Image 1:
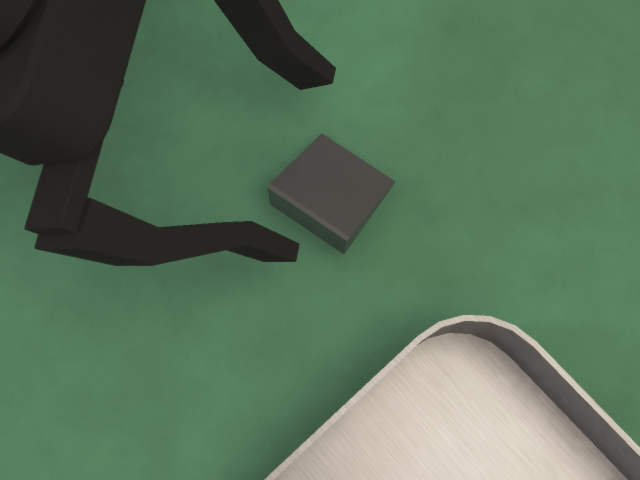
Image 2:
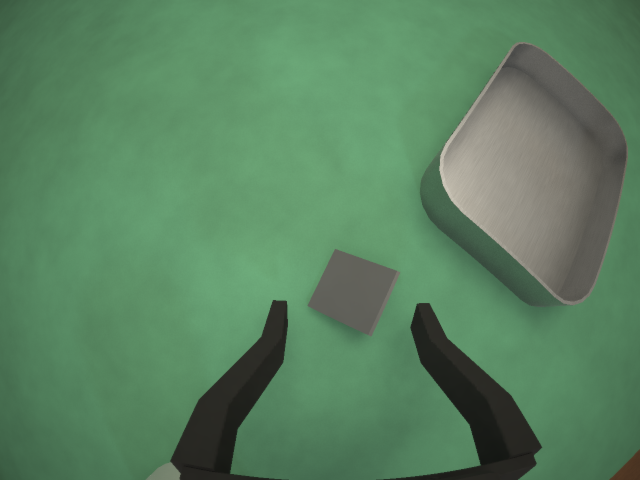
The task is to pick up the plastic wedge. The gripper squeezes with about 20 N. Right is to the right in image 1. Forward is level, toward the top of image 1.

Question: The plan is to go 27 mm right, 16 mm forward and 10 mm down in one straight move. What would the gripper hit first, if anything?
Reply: The plastic wedge
